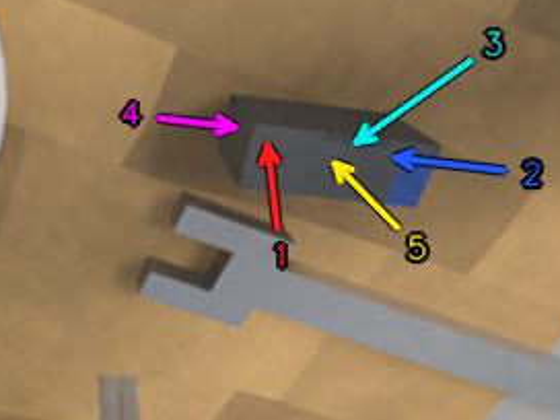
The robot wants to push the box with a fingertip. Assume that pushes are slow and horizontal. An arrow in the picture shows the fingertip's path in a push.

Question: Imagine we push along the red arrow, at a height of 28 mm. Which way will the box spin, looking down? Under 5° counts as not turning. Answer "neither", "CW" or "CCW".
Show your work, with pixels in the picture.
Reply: The push goes from [277, 228] to [267, 146].
In the picture, it goes mostly up.
The center of mass is at [319, 148]. Projected to the push's height, it's at [331, 159].
The push's line passes left of the center of mass.
Pushing up, left of the center of mass, turns it clockwise.
Answer: CW
